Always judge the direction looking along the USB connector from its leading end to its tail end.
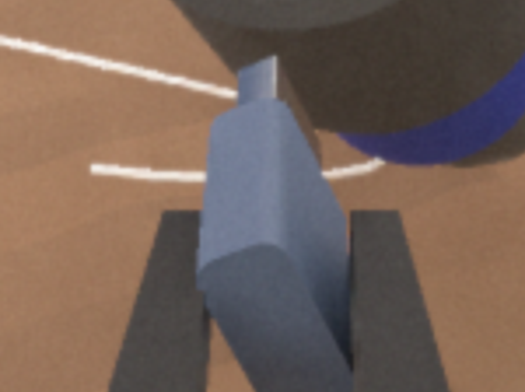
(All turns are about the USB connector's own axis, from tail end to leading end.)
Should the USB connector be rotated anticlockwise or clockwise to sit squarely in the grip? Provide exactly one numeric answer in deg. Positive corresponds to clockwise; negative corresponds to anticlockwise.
-25
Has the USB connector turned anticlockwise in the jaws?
No
